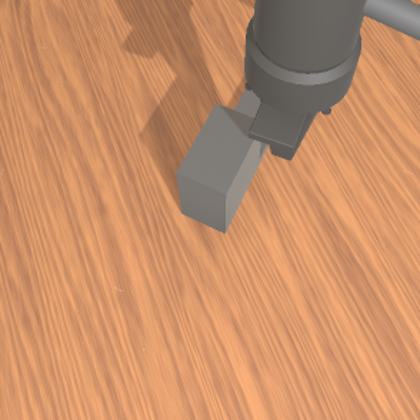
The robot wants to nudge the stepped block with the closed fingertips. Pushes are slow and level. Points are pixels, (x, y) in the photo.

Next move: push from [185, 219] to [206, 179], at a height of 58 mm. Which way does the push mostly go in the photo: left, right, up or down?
up

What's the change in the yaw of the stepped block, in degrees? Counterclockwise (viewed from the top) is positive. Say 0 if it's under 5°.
0
